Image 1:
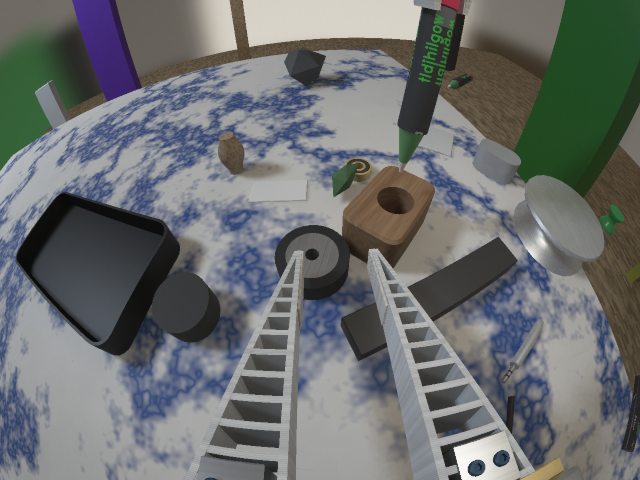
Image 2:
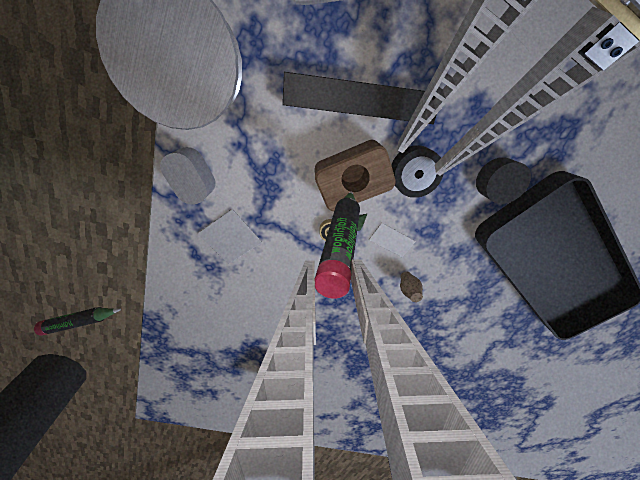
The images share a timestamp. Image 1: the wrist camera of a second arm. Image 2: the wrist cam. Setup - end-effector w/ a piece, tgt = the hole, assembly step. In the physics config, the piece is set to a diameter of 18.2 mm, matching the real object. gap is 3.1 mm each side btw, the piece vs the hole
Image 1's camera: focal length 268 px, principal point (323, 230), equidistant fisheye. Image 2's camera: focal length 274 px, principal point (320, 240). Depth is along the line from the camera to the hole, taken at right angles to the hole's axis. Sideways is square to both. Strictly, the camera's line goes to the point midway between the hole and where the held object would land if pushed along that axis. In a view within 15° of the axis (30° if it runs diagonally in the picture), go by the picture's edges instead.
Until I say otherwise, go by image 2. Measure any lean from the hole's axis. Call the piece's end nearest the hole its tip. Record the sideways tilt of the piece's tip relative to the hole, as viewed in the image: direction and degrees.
Right, 13°
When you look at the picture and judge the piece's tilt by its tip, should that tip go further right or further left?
The tip should go further left.
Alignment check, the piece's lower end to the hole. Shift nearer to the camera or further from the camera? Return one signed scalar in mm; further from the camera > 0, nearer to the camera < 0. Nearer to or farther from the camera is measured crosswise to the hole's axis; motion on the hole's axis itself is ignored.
-3.4
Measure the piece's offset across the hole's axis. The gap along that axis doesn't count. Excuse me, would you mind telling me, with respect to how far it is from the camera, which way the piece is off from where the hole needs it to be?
Too far from the camera
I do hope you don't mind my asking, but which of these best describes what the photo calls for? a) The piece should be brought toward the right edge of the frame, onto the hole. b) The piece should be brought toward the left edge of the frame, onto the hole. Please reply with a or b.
a
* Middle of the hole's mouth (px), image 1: (395, 199)
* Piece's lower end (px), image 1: (400, 171)
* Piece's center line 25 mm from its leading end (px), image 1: (410, 134)
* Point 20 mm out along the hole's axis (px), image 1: (401, 176)
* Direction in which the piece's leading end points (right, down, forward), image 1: [-0.11, 0.75, 0.65]
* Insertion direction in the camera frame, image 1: [0.02, 0.61, 0.79]
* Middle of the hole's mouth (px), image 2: (355, 178)
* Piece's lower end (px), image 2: (351, 192)
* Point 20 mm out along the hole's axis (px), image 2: (359, 186)
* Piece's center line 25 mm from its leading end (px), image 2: (348, 206)
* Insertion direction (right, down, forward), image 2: [-0.03, -0.49, 0.87]
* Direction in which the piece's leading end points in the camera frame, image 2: [0.18, -0.56, 0.81]
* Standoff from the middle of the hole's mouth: 16.4 mm
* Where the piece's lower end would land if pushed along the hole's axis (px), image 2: (348, 186)
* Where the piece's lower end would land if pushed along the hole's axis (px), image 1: (395, 190)
